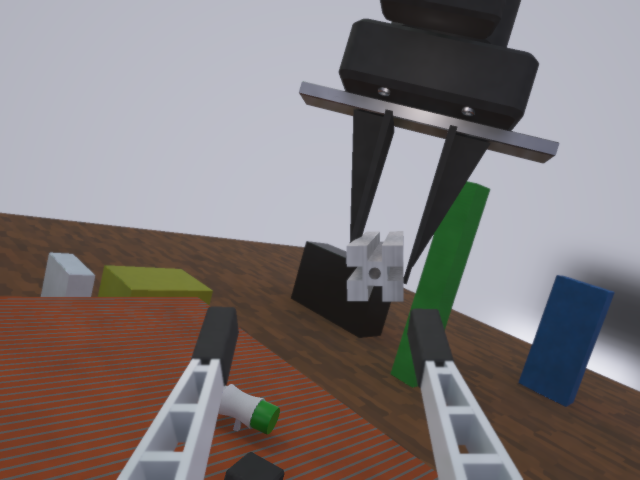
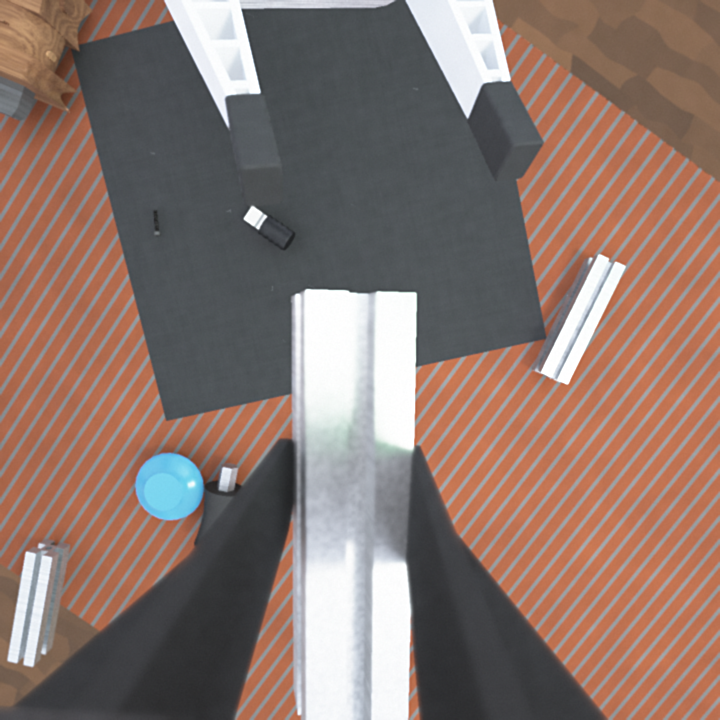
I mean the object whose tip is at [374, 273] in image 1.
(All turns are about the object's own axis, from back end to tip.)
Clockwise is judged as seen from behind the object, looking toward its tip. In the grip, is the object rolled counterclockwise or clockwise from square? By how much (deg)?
Clockwise, 17°
